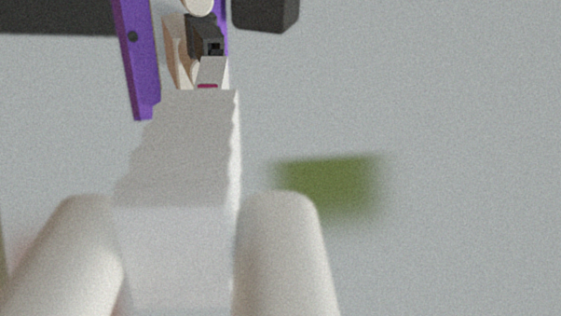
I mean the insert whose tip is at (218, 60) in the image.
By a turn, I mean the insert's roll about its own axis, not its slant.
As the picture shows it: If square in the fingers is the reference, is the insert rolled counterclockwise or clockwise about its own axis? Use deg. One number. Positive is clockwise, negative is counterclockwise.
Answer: 0.0
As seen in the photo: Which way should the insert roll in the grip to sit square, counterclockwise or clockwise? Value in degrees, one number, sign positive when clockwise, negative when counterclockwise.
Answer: 0.0
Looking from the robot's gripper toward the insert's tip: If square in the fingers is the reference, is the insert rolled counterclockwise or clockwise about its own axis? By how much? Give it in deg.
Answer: 0.0°
